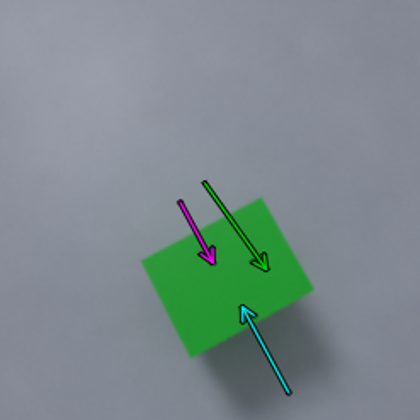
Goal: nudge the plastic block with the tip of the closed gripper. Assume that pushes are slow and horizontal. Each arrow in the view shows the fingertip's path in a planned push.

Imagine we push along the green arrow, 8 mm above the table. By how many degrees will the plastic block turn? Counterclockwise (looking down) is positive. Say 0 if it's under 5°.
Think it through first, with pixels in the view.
The push goes from (204, 182) to (266, 269).
In the view, it goes mostly down.
The center of mass is at (227, 282).
The push's line passes right of the center of mass.
Pushing down, right of the center of mass, turns it clockwise.
Answer: -49
